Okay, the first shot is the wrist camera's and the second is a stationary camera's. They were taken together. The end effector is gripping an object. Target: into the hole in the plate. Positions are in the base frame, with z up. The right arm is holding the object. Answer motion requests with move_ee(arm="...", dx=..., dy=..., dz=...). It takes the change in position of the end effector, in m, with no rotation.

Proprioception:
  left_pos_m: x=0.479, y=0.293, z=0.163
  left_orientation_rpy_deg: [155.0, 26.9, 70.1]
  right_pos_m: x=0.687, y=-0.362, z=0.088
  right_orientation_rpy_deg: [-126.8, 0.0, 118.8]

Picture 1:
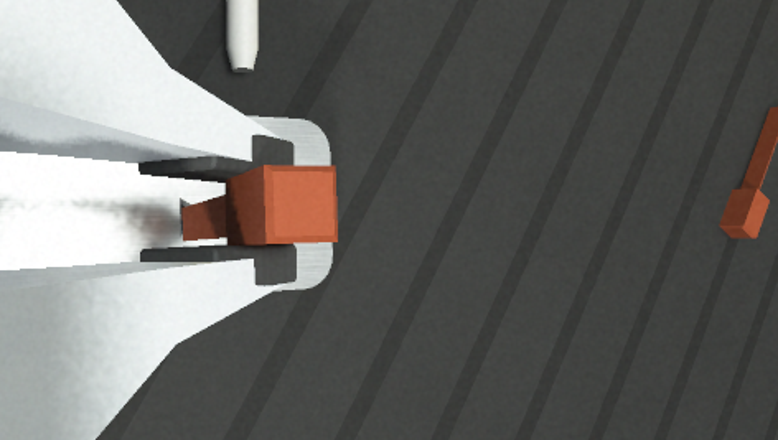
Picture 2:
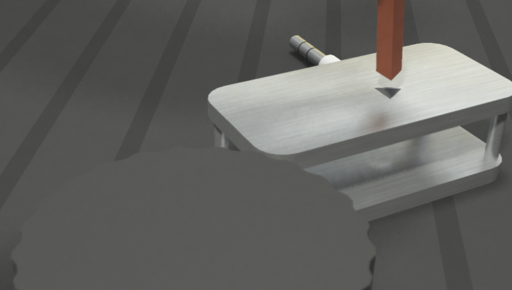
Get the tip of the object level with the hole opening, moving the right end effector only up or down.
move_ee(arm="right", dx=0.000, dy=0.000, dz=-0.007)

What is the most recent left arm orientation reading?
[155.0, 26.9, 70.1]
